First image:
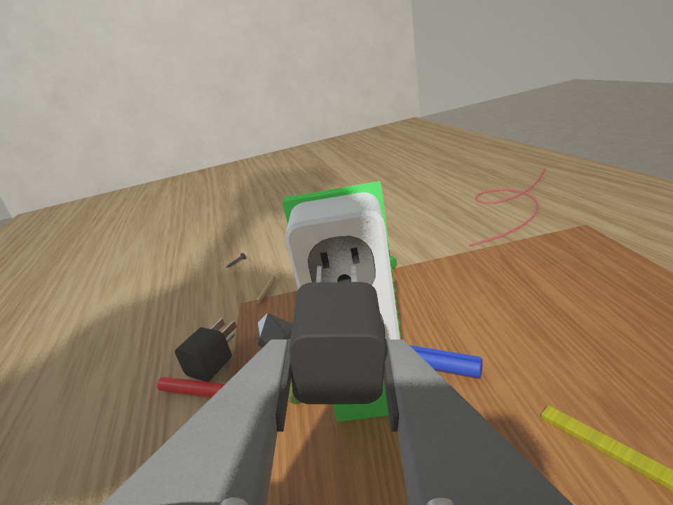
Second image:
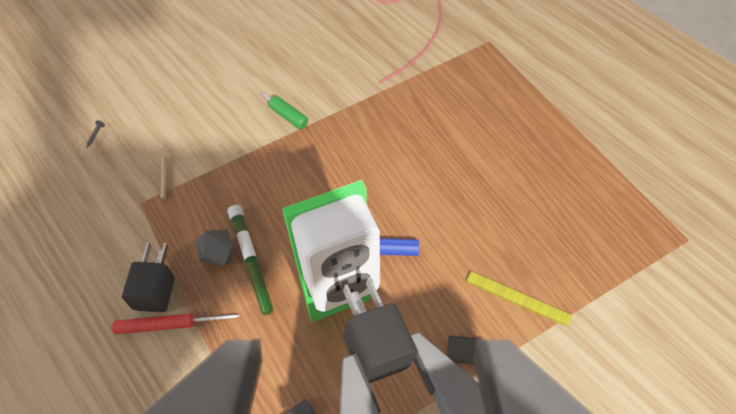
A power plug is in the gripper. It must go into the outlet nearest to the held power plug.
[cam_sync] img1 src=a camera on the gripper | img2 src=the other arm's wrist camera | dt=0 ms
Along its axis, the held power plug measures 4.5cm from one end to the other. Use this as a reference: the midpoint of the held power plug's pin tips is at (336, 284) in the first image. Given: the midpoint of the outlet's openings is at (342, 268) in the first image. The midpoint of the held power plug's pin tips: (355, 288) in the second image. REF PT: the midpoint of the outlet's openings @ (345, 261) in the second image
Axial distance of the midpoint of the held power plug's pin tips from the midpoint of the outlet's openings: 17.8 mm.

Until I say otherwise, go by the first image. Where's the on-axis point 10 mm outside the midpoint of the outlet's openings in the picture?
(342, 281)

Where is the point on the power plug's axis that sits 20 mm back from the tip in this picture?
(336, 316)

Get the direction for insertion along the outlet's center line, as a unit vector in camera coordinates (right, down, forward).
[0.00, -0.46, 0.89]

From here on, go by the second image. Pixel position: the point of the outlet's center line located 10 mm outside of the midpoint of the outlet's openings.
(352, 277)

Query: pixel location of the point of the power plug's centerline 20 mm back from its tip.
(370, 322)

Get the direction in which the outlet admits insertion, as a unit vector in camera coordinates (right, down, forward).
[-0.39, -0.78, 0.50]

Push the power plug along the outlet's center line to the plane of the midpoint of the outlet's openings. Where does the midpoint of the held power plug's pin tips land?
(342, 259)

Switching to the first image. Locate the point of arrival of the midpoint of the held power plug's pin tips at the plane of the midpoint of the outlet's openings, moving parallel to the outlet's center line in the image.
(336, 261)

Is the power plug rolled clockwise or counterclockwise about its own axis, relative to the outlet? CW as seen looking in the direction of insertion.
Clockwise

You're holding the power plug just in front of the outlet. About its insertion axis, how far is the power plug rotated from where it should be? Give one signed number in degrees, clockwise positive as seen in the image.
+10°

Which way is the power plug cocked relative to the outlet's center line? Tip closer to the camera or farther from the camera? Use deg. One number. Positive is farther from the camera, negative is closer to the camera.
-2

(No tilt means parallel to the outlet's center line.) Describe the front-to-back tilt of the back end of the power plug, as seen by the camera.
Leaning away from the camera

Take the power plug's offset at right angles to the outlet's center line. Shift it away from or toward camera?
Away
